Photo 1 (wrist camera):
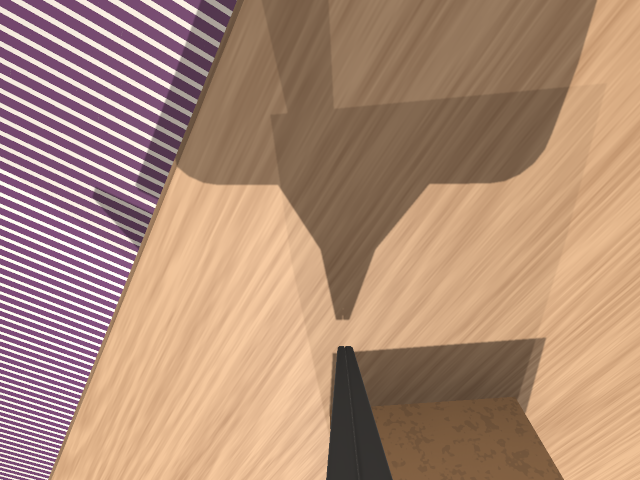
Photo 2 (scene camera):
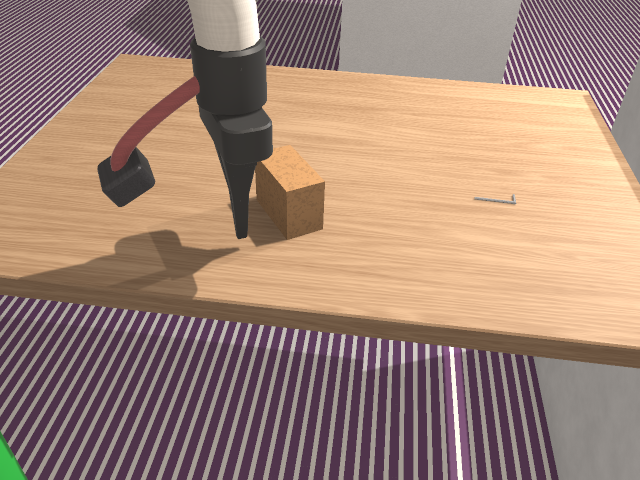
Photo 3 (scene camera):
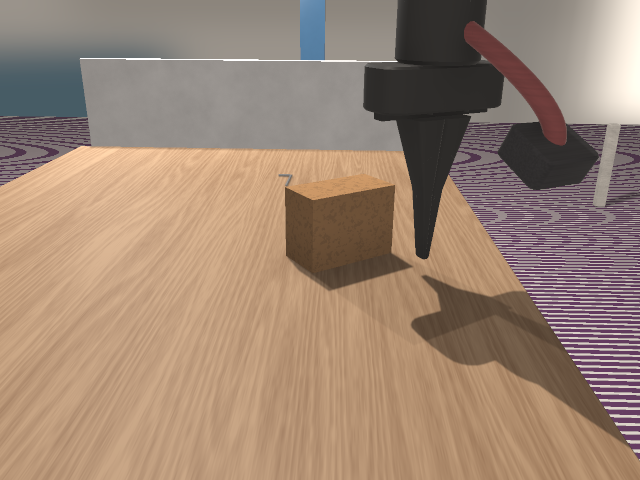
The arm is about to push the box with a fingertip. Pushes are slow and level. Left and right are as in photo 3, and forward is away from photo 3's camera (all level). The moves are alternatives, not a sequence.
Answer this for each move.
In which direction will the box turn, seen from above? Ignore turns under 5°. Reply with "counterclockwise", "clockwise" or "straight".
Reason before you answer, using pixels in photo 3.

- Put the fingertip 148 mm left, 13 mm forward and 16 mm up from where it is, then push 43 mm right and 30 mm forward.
Center of mass: [339, 220]
Path: [248, 233] to [299, 221]
Looking along the push, its line passes 21 mm left of the center of mass.
Pushing on the left turns it clockwise.
Answer: clockwise

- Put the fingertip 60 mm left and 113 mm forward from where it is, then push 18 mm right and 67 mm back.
Center of mass: [339, 220]
Path: [345, 214] to [368, 237]
Looking along the push, its line passes 27 mm left of the center of mass.
Pushing on the left turns it clockwise.
Answer: clockwise

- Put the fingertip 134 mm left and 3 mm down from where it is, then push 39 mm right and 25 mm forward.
Center of mass: [339, 220]
Path: [264, 259] to [310, 248]
The line of the push goes through the center of mass.
That leaves almost no lever to turn it.
Answer: straight

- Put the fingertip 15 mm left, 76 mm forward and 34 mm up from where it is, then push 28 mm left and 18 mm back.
Center of mass: [339, 220]
Path: [395, 193] to [368, 198]
Looking along the push, its line passes 1 mm left of the center of mass.
That leaves almost no lever to turn it.
Answer: straight
